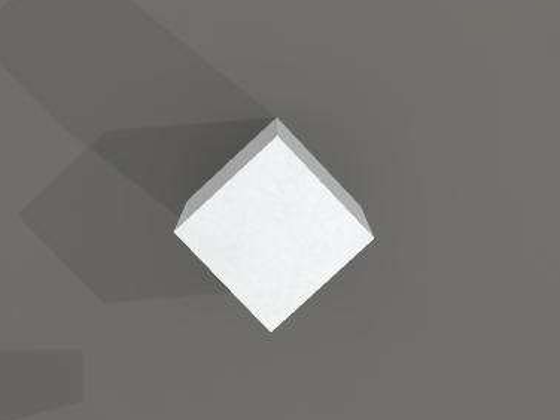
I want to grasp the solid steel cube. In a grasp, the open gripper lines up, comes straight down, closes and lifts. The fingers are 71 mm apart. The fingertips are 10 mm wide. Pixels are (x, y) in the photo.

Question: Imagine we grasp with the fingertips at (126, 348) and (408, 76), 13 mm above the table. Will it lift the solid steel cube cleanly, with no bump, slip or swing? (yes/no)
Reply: yes
